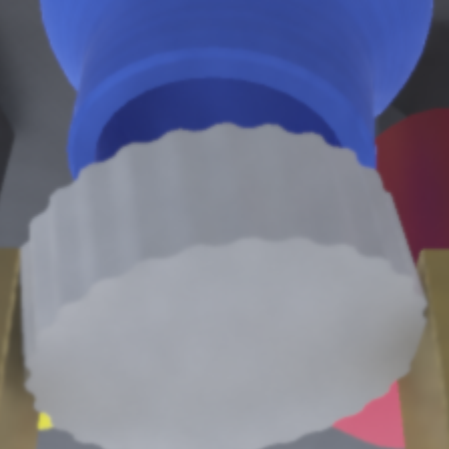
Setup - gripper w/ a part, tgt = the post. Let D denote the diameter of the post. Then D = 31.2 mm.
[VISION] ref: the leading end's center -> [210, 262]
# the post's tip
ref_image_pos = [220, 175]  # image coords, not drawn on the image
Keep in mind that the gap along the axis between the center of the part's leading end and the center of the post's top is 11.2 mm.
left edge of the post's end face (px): [73, 162]
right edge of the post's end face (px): [366, 188]
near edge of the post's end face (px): [230, 59]
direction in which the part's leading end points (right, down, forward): [-0.15, -0.83, 0.54]
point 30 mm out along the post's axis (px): [196, 441]
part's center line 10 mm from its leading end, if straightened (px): [202, 352]
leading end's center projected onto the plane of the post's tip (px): [218, 175]

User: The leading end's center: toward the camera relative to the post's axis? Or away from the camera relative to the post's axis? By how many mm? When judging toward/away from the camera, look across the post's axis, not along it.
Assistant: 0.0 mm

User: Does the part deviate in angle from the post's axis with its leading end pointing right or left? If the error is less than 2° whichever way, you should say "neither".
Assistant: left

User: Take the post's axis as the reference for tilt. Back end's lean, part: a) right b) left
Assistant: a
